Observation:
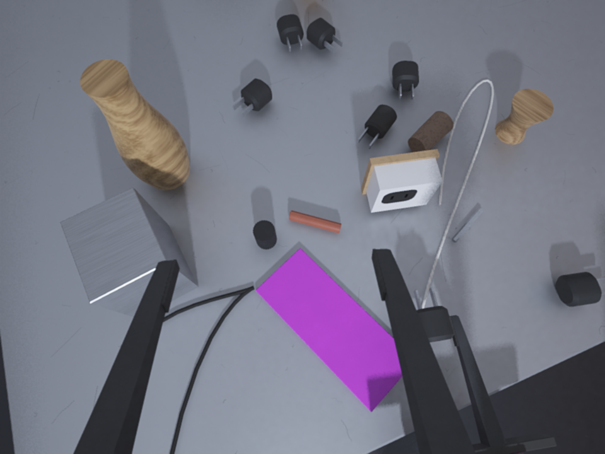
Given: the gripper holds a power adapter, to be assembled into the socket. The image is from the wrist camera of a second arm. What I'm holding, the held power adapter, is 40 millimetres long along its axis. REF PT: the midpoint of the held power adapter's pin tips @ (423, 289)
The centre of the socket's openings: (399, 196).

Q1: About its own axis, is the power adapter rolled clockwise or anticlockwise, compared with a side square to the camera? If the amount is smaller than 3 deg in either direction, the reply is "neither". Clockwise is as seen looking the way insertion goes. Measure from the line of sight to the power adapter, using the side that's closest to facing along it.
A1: clockwise
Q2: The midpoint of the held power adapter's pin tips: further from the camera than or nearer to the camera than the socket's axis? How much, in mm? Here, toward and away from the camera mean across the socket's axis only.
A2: Unclear from this view: somewhere between 5.0 mm nearer and 5.0 mm further. A closer look or another angle would help.
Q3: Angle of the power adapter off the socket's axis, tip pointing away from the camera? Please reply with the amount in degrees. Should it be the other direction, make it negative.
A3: -0.1
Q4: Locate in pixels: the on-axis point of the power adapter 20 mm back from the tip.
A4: (429, 314)
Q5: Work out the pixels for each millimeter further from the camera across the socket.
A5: 0.4
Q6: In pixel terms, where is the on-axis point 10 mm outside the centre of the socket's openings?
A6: (401, 207)
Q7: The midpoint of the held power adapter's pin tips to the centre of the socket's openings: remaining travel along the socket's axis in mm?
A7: 81.5 mm
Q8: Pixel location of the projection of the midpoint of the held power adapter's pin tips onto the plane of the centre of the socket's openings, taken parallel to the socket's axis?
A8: (398, 197)
